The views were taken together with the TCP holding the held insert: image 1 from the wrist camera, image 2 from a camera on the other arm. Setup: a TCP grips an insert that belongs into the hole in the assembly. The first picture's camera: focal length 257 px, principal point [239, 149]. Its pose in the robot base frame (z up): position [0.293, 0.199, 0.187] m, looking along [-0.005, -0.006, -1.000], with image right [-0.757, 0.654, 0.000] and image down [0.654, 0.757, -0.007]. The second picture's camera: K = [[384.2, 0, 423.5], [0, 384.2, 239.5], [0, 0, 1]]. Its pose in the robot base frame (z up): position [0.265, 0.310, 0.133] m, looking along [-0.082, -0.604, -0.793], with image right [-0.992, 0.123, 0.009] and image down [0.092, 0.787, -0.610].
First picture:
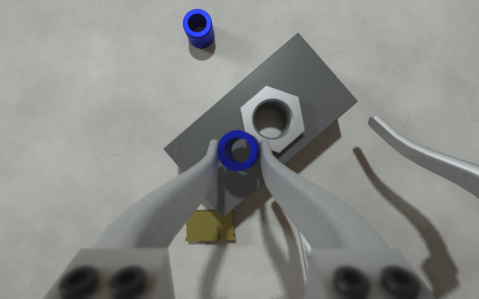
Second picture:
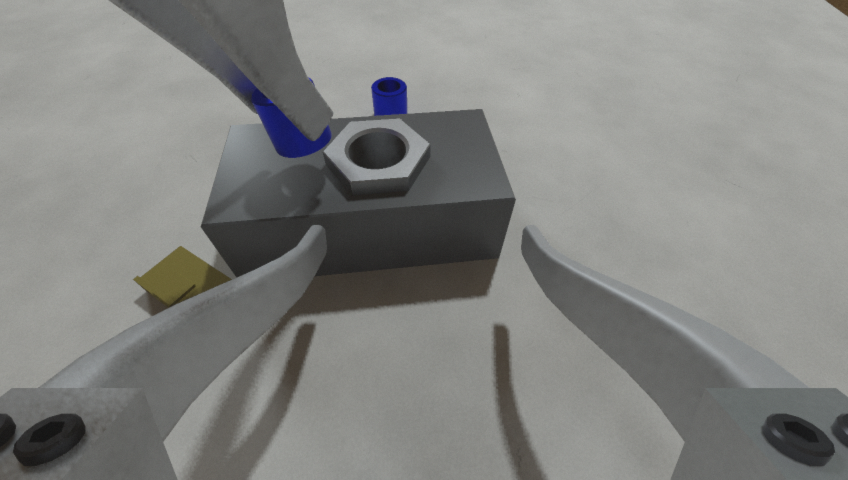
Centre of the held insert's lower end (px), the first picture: [243, 150]
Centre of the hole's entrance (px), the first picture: [272, 119]
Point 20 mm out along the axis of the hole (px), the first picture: [278, 113]
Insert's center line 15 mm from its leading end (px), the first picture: [238, 150]
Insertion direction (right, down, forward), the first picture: [0.00, 0.01, 1.00]
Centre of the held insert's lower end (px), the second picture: [303, 141]
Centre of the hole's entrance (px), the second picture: [377, 147]
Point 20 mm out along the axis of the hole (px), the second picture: [371, 97]
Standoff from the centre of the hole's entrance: 7.1 mm
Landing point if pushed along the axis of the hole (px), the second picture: [308, 157]
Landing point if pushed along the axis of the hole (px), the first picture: [243, 150]
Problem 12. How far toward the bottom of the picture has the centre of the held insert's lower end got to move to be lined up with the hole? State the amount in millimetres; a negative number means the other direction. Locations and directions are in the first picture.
-17.9
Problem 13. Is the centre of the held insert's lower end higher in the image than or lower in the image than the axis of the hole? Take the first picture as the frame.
Lower
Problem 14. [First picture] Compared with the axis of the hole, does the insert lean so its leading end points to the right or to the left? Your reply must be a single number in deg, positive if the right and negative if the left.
10
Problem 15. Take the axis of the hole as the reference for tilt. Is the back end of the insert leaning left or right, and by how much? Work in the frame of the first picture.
Left, 10°
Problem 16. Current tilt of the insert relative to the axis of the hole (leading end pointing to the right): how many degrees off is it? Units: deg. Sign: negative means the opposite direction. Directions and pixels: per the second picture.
7
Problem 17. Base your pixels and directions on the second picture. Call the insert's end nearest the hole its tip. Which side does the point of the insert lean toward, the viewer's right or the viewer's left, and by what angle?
The viewer's right, 7°
